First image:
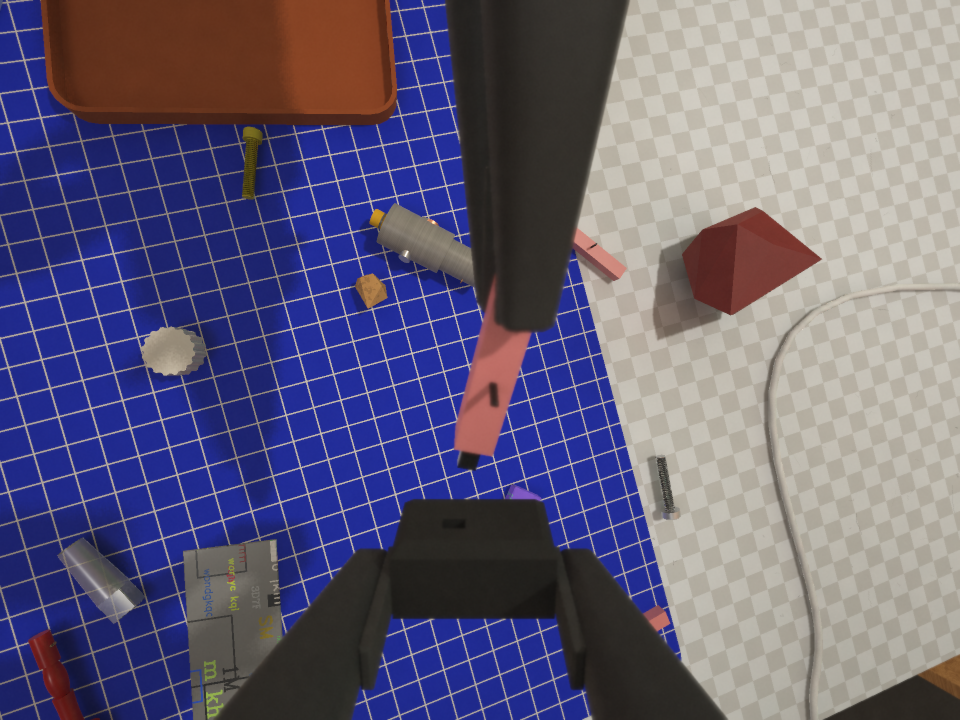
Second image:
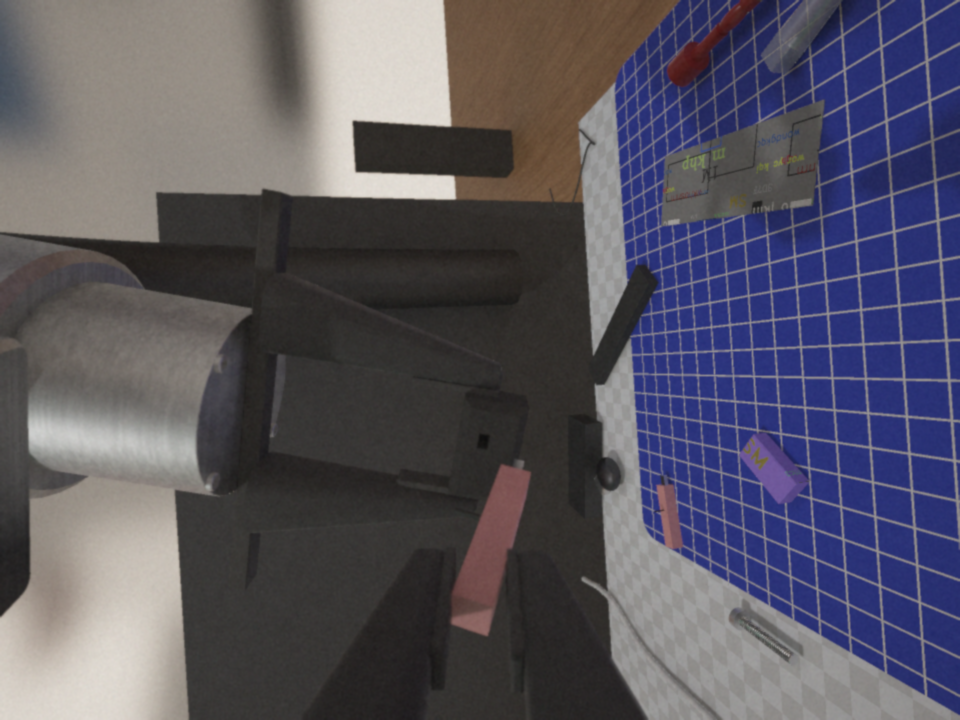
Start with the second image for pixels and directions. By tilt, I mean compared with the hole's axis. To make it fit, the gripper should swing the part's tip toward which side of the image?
Left
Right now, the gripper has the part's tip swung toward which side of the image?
Right
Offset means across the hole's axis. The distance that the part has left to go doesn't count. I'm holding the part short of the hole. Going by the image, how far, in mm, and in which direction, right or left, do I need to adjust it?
10 mm, left
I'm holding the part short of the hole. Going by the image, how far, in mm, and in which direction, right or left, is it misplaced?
10 mm, right
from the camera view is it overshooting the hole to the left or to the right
to the right
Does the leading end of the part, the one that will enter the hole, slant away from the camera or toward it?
toward
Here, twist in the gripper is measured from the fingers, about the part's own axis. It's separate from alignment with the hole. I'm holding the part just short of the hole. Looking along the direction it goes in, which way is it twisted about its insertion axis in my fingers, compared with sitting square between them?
Clockwise
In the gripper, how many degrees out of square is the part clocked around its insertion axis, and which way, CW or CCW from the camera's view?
6° CW
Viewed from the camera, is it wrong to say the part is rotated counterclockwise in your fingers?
Yes
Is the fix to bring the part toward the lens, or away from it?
Toward the lens, 5 mm.
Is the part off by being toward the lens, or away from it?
Away from the lens, 5 mm.
